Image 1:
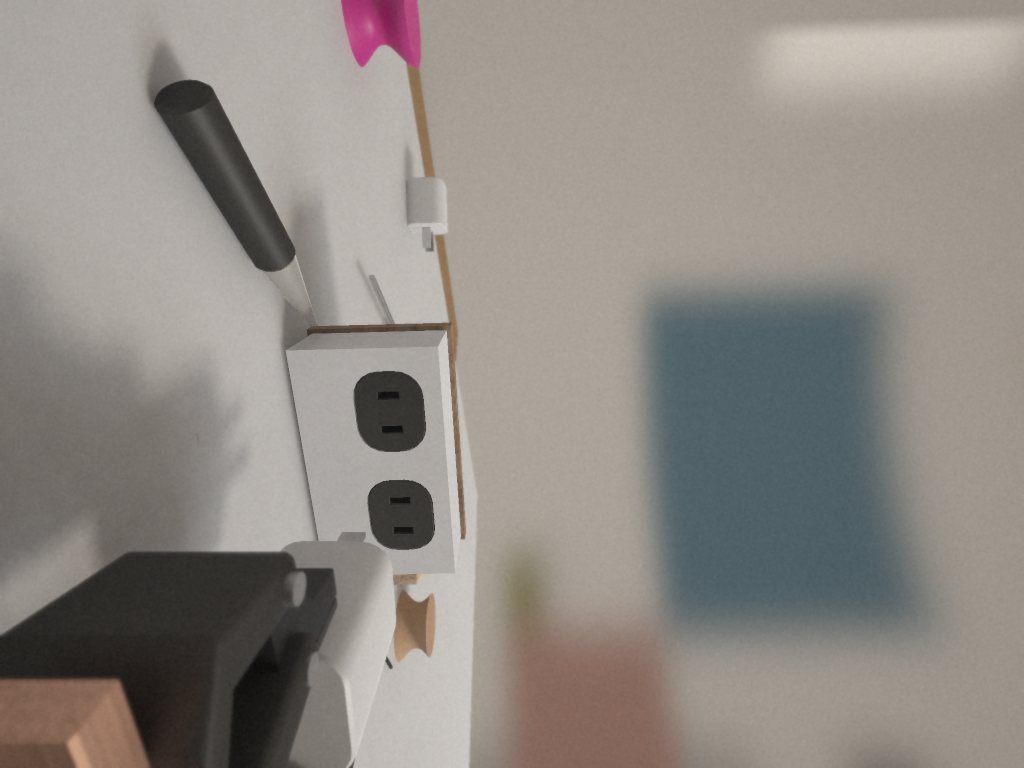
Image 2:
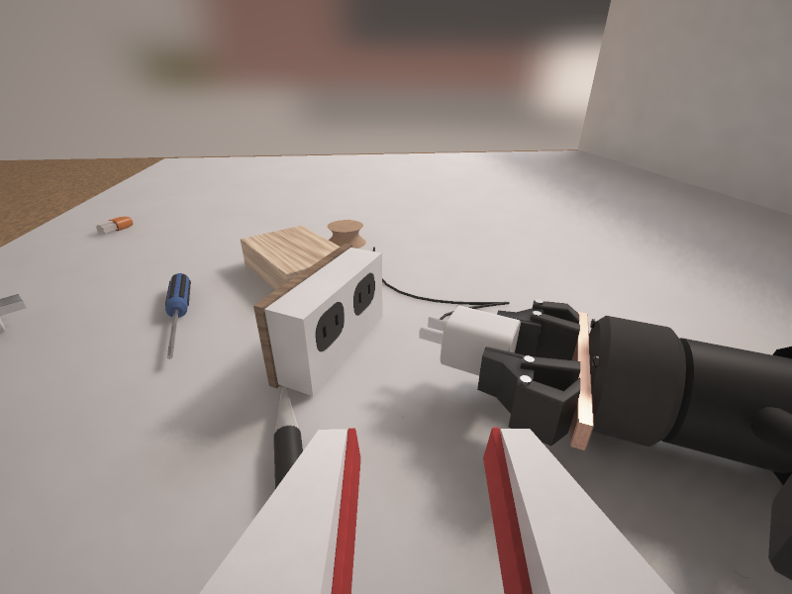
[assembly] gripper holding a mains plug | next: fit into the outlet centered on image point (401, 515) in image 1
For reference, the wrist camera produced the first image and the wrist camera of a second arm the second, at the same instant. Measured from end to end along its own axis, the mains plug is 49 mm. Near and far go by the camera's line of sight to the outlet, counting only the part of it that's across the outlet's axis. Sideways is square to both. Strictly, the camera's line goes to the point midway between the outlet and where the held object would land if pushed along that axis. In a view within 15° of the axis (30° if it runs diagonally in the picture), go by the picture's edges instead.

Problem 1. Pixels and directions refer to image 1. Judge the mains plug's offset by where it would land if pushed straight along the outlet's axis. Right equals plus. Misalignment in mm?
-8.6 mm
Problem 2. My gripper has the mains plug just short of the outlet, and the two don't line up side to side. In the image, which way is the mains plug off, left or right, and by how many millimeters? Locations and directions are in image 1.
Left, 8.6 mm
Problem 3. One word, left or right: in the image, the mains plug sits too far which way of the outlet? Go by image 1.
left
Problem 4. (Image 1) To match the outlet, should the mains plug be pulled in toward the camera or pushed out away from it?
Pushed out
